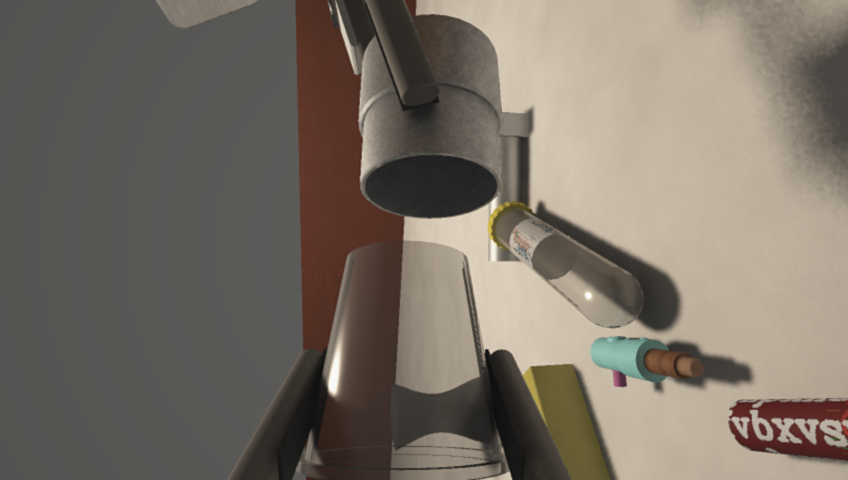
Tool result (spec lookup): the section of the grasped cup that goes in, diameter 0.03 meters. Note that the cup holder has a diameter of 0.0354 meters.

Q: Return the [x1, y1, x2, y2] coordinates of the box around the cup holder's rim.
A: [364, 155, 497, 217]
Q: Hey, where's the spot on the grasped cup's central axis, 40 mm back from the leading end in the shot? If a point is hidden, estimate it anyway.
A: (405, 438)
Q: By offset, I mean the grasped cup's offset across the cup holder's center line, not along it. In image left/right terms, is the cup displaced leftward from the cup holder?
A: Yes
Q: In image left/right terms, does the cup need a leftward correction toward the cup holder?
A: No
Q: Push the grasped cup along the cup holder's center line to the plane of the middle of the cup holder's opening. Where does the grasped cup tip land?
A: (408, 188)
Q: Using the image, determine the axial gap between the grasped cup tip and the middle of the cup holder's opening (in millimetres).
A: 20.6 mm
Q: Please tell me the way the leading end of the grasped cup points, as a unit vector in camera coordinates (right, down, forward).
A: [0.00, -0.93, 0.36]
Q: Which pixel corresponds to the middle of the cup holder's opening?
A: (430, 190)
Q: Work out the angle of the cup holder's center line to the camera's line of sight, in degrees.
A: 62°
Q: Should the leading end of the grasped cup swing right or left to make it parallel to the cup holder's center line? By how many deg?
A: 0°
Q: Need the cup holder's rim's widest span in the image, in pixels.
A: 132 px
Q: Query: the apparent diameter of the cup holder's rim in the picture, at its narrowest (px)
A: 63 px
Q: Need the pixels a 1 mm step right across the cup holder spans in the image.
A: 3.7
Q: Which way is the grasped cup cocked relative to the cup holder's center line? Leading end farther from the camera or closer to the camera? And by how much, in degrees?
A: 0°
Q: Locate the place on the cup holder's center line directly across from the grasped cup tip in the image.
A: (431, 263)
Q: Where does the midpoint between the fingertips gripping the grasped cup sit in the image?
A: (406, 365)
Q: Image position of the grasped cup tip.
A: (407, 262)
